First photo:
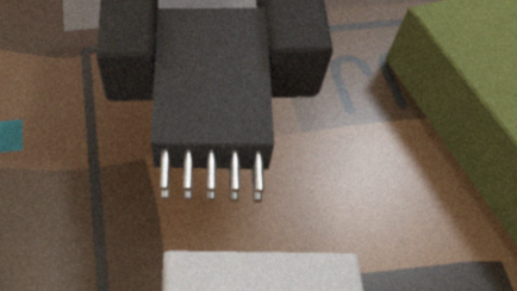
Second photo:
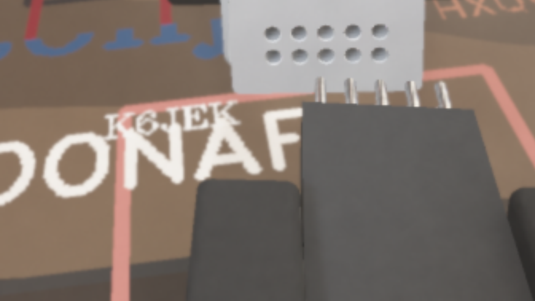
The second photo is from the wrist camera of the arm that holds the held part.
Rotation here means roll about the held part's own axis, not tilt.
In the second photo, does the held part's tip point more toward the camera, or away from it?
Away
